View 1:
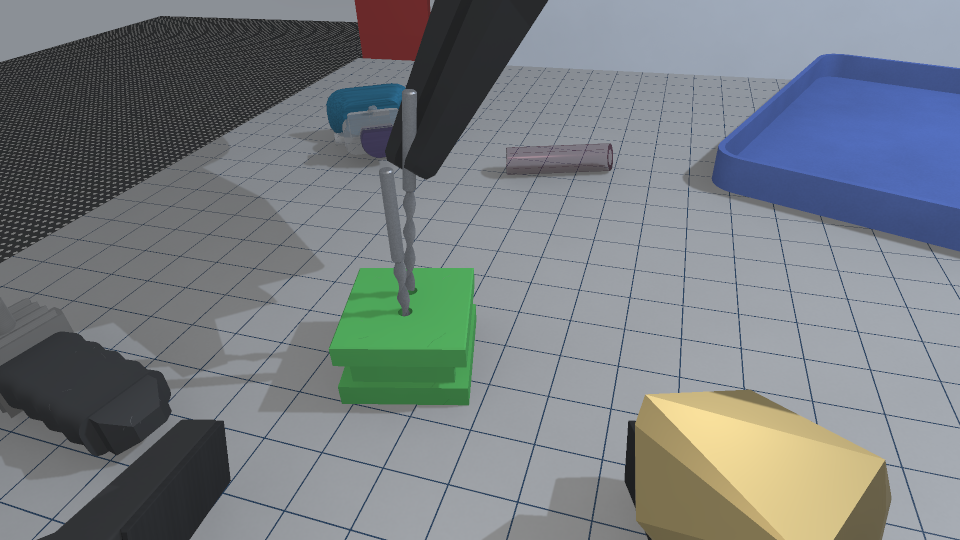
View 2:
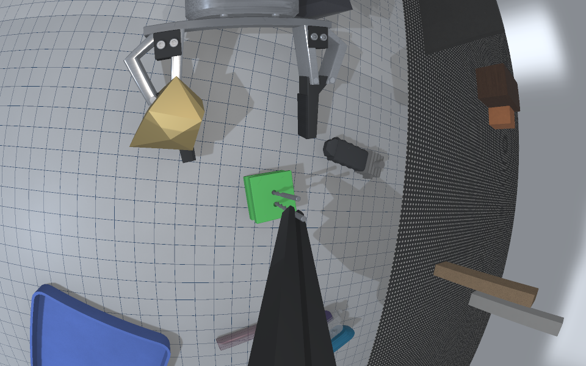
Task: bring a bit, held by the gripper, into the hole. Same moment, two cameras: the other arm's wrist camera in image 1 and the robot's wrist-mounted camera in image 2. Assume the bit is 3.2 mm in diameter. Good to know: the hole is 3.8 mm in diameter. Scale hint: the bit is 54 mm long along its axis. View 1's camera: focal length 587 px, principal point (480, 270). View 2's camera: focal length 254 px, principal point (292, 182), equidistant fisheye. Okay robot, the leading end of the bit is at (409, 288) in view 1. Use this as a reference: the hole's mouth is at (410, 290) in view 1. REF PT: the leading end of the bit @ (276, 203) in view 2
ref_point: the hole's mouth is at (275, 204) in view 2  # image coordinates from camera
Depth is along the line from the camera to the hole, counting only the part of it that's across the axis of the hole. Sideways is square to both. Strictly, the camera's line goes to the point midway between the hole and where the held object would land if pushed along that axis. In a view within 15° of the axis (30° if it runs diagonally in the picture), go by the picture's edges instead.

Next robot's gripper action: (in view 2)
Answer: Tilt the bit's tail end 4 deg toward the top of the picture and 5 deg to the far side, pivoting on its leading end. Shift the bit 0.001 m toward the bottom of the picture and 0.001 m to the far side. Then guide it straight in.
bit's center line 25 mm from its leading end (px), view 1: (409, 206)
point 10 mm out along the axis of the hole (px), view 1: (406, 260)
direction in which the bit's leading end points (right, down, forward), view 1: [-0.07, 0.83, 0.56]
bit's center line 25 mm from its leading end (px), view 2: (287, 209)
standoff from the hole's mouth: 0.002 m
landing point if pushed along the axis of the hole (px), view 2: (275, 202)
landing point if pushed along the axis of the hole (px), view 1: (409, 293)
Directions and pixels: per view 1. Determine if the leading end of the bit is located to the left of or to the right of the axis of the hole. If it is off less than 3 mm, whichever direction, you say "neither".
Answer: neither
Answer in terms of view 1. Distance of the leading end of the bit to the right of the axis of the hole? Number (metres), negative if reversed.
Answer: 0.000
